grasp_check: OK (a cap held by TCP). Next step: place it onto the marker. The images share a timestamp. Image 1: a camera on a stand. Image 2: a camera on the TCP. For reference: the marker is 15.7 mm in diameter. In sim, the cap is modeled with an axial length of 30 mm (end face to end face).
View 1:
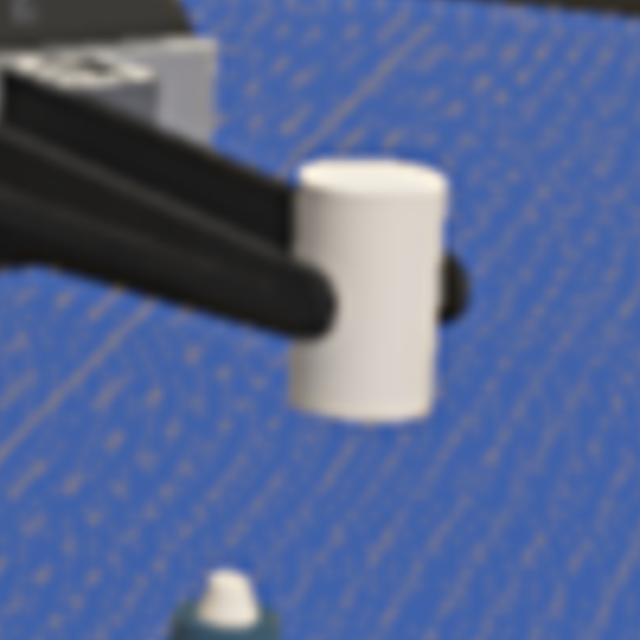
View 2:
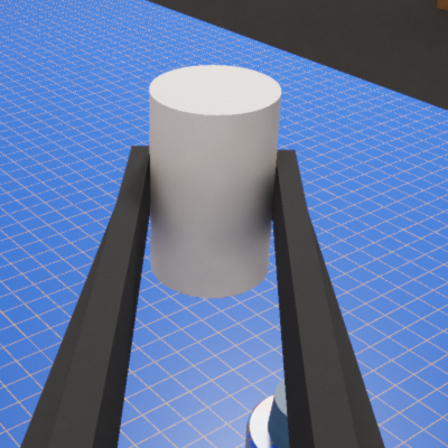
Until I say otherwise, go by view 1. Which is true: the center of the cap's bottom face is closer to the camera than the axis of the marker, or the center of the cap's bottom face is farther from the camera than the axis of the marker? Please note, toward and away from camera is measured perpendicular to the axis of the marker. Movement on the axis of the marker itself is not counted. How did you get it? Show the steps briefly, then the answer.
View 1: leading end at (358, 402), marker at (229, 579)
View 2: leading end at (209, 265), marker at (317, 376)
Let g be the gap along the axis, d the offset away from view 1's camera, and s the offset to the right in view 1
s ≈ 15.2 mm
In view 1 it looks 24.4 mm out along the axis: 0.95 g + 0.32 d = 24.4
In view 2 it looks 15.0 mm out along the axis: 0.78 g - 0.55 d + 0.3 s = 15.0
Solving: g = 21.7 mm, d = 11.8 mm
Answer: Farther
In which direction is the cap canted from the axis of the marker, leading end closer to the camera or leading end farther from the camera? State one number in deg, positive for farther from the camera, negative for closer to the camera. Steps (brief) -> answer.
If it were straight, the cap would be seen about 74° from end-on
It's seen about 75° from end-on
Its back end leans 75 - 74 = 1° farther from the camera, so its leading end points closer to the camera
Answer: -1
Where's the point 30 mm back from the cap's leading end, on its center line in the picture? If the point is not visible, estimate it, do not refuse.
(372, 180)
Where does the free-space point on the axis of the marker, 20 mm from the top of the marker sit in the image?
(239, 433)
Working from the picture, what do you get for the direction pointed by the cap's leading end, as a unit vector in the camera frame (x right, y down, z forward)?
[-0.05, 0.97, 0.24]
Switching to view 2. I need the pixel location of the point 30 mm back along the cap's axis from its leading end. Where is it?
(214, 91)
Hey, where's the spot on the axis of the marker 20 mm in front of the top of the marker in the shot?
(329, 279)
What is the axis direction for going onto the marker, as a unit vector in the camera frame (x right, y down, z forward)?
[-0.01, 0.88, 0.48]
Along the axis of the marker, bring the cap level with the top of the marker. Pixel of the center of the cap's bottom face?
(204, 371)
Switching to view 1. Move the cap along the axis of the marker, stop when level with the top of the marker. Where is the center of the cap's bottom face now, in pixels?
(345, 559)
